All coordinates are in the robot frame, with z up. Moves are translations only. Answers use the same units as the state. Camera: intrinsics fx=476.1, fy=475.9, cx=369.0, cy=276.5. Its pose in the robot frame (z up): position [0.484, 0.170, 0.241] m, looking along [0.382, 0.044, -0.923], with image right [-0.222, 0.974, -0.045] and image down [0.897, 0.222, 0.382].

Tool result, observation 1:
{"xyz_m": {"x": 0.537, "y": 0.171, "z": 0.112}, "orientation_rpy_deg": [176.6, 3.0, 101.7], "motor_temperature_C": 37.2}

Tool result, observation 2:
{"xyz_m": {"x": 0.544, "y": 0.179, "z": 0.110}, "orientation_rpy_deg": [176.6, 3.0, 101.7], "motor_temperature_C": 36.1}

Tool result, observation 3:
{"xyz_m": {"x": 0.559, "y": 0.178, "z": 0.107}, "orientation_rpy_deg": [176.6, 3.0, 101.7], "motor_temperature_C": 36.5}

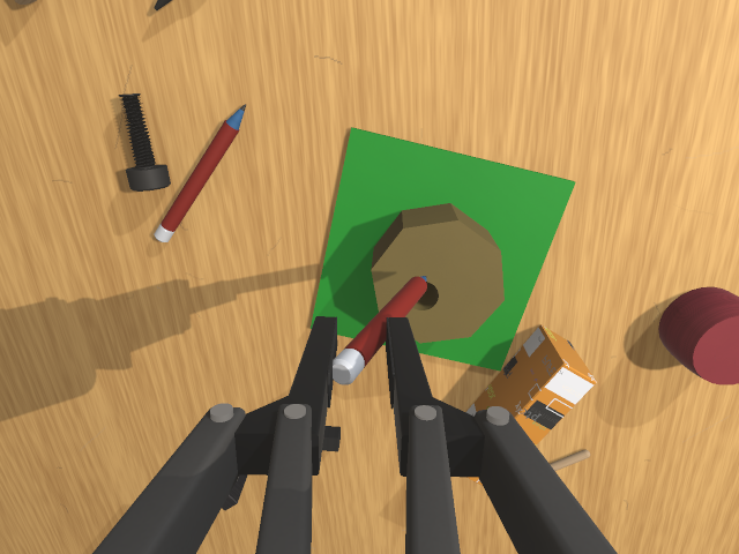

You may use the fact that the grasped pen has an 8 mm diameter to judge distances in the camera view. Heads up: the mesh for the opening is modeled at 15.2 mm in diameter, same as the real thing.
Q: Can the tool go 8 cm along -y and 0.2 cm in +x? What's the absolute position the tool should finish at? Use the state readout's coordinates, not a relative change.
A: {"x": 0.561, "y": 0.098, "z": 0.107}
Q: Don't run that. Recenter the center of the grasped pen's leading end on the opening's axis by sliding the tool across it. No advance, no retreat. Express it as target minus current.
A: {"x": 0.016, "y": 0.004, "z": 0.000}
